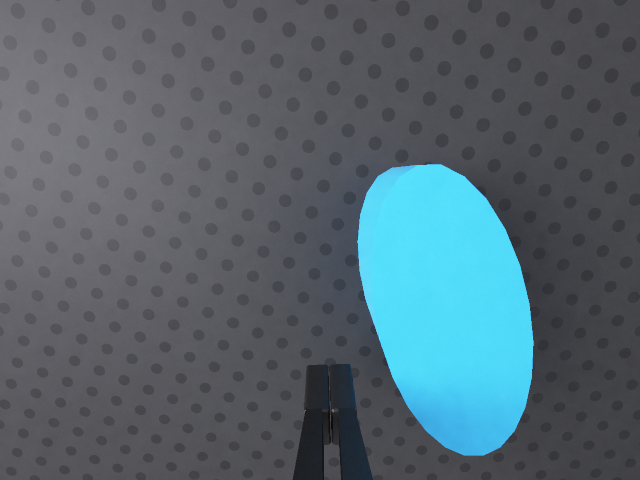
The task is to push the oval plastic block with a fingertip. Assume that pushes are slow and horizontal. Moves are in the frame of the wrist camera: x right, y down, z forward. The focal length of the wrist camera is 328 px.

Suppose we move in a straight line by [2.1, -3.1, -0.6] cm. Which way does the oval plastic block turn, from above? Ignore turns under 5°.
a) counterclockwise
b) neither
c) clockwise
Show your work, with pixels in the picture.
The push goes from [329, 379] to [401, 284].
In the picture, it goes mostly up.
The center of mass is at [434, 301]. Projected to the push's height, it's at [445, 313].
The push's line passes left of the center of mass.
Pushing up, left of the center of mass, turns it clockwise.
Answer: c

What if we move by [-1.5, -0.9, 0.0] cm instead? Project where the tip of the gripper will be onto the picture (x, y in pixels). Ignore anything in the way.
[282, 351]

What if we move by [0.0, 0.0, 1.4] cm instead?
[328, 362]

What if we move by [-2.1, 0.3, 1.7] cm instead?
[271, 368]
